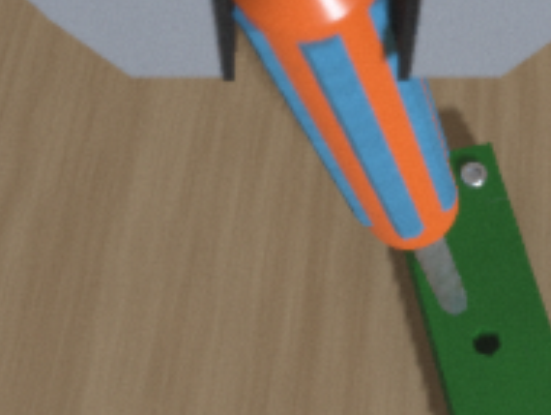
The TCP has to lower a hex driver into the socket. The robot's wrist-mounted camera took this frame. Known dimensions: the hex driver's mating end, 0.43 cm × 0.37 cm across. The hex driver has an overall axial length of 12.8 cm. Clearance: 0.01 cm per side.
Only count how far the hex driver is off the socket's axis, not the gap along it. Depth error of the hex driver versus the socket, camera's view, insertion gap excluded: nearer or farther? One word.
farther

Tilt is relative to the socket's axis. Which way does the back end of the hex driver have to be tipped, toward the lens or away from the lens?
Away from the lens

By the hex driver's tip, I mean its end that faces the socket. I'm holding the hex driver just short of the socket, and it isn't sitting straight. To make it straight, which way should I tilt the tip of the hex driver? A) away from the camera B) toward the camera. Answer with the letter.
B

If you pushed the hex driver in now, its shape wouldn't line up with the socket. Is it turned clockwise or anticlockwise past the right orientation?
It's turned clockwise past it.
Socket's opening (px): [486, 341]
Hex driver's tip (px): [454, 302]
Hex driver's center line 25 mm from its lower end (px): [438, 266]
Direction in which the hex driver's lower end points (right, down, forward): [0.18, 0.39, 0.90]
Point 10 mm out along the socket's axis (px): [491, 317]
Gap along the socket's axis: 7.5 mm
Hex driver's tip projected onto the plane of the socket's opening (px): [451, 320]
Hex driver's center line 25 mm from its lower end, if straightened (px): [465, 232]
